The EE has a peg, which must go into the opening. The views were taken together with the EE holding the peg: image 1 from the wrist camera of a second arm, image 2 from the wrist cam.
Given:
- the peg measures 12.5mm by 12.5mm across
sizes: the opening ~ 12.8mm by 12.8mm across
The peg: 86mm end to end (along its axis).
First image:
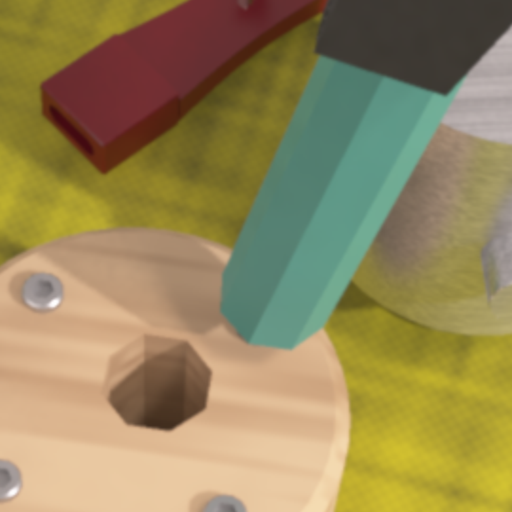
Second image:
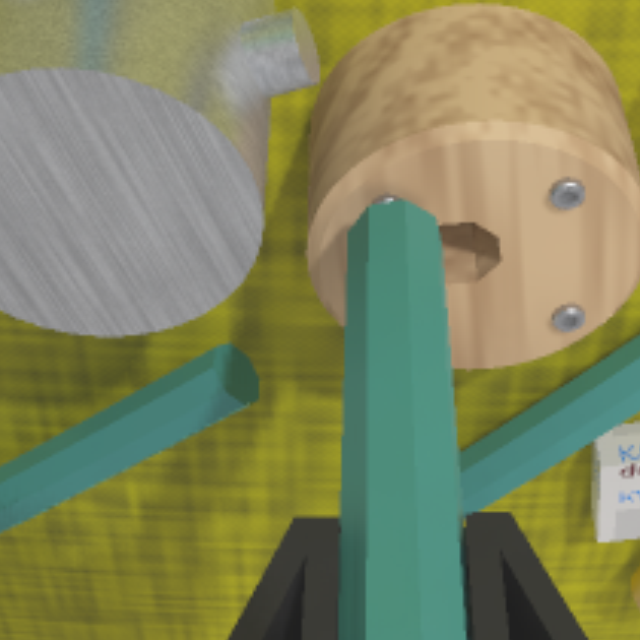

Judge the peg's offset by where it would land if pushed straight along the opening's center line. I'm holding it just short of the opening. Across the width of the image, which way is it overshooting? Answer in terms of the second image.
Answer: To the left.
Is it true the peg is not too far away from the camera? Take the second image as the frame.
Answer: Yes
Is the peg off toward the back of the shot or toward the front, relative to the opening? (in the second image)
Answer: Toward the front
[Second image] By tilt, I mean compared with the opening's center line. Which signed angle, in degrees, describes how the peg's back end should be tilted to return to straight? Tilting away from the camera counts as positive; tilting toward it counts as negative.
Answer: +10.6°
